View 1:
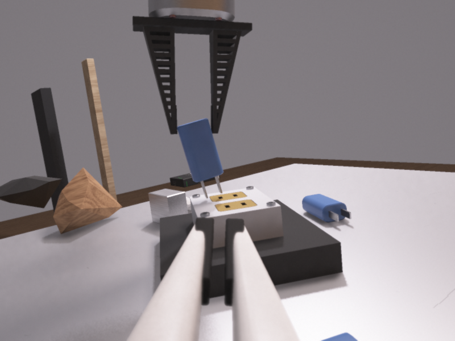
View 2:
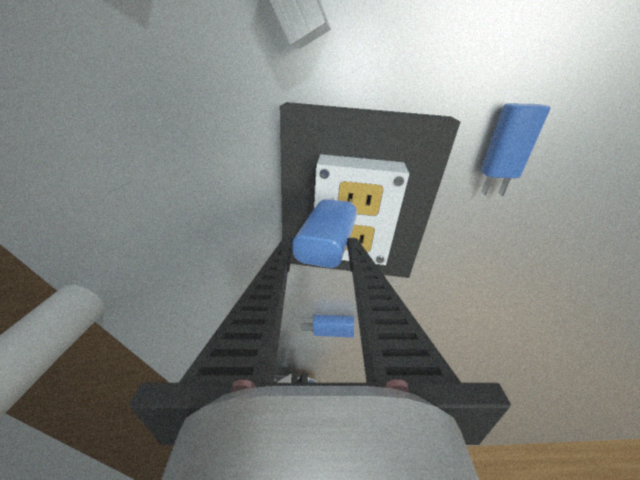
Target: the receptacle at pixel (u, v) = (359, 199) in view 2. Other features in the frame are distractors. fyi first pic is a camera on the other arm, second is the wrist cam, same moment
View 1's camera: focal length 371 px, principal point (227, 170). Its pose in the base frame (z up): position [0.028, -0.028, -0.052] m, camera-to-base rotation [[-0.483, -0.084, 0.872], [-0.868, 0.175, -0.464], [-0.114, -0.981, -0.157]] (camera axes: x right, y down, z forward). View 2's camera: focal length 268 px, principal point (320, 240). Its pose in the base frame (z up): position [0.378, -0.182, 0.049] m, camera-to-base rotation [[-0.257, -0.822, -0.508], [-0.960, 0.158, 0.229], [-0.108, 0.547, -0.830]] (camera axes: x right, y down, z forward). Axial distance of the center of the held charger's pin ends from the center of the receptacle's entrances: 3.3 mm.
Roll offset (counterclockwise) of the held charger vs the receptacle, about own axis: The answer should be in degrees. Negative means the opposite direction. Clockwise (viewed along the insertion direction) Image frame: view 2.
+3.6
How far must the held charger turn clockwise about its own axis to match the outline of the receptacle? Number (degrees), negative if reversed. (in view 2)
+3.6
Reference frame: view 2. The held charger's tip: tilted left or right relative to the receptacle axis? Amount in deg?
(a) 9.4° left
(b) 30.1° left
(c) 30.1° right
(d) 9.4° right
d
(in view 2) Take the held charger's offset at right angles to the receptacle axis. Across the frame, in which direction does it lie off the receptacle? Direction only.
left
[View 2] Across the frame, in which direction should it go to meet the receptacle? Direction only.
right
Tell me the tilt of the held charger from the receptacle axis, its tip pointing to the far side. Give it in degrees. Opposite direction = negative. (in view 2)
+1.2
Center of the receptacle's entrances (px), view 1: (227, 196)
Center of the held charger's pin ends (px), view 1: (213, 195)
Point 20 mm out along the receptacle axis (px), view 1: (225, 173)
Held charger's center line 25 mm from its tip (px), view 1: (205, 167)
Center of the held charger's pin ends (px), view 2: (341, 202)
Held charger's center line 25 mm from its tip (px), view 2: (333, 218)
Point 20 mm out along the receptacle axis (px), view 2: (359, 212)
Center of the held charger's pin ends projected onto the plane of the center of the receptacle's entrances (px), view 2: (342, 200)
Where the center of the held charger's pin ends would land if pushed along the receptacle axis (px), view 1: (214, 199)
